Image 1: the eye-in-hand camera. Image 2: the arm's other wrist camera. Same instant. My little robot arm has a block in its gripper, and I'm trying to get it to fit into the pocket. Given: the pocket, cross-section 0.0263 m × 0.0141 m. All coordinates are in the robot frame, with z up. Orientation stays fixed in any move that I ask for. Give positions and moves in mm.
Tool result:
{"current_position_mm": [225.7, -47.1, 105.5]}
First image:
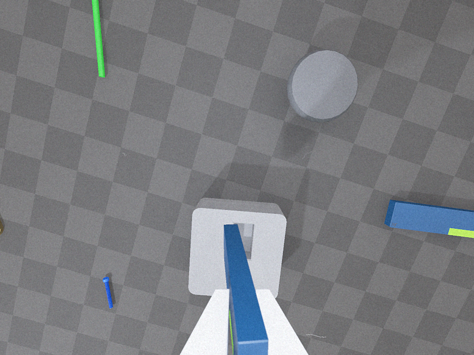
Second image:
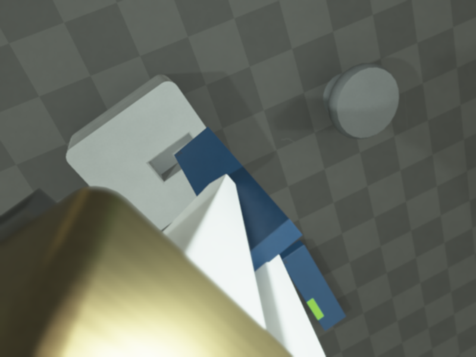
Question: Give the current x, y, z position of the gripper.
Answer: [225.7, -47.1, 105.5]
